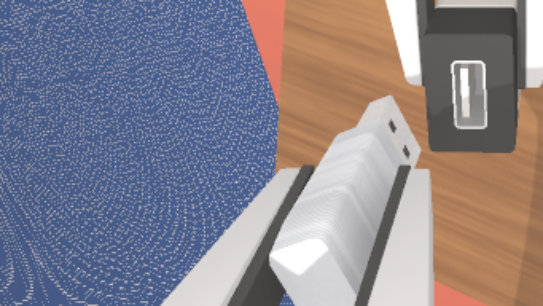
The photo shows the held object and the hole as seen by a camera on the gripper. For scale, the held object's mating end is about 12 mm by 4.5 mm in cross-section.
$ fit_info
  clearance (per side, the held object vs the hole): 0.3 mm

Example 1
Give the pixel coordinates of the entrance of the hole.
(469, 95)
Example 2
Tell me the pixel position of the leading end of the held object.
(395, 126)
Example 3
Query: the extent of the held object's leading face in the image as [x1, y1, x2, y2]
[369, 93, 422, 158]
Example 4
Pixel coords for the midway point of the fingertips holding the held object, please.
(359, 189)
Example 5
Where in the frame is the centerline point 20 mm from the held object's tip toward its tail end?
(363, 193)
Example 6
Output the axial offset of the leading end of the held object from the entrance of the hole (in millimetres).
2 mm
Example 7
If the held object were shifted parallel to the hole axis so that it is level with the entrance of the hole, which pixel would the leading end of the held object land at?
(398, 120)
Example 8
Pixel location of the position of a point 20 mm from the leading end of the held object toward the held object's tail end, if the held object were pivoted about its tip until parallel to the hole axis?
(369, 195)
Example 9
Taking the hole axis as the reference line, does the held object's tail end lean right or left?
left
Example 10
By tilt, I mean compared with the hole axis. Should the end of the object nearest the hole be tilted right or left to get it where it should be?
left
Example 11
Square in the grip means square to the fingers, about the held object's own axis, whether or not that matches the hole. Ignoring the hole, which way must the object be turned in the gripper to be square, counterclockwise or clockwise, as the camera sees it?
It must be turned clockwise in the gripper.
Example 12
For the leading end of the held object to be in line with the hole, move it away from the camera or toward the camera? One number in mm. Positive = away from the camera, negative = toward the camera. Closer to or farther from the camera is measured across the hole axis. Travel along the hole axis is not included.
-9
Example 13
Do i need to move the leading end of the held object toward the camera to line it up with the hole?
yes
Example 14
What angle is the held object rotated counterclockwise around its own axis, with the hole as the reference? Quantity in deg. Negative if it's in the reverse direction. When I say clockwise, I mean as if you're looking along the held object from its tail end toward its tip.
23
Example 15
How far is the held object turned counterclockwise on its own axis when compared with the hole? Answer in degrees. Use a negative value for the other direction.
23
